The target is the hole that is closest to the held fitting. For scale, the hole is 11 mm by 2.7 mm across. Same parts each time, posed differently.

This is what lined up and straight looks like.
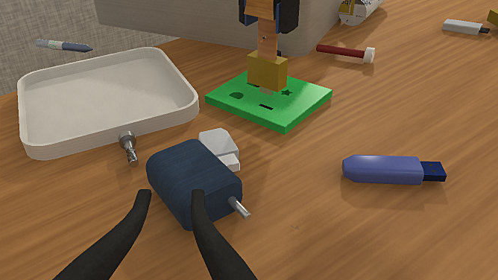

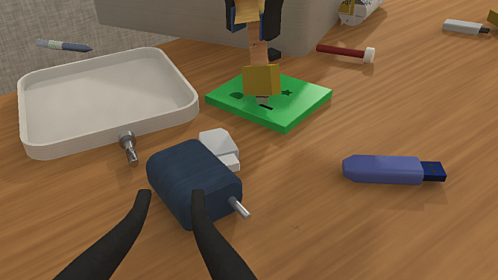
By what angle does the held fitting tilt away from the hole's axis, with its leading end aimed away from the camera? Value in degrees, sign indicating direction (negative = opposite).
-21

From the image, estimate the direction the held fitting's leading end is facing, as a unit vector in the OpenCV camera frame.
[0.12, 0.96, 0.26]

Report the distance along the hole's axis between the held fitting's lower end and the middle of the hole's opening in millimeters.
2 mm

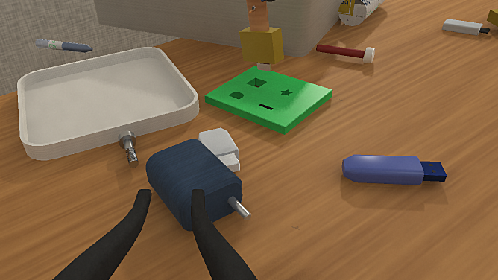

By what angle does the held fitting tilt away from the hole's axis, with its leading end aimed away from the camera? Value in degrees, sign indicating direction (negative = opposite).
-6

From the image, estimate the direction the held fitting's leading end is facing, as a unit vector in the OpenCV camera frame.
[0.19, 0.85, 0.49]

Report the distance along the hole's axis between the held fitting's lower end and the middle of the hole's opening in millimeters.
29 mm
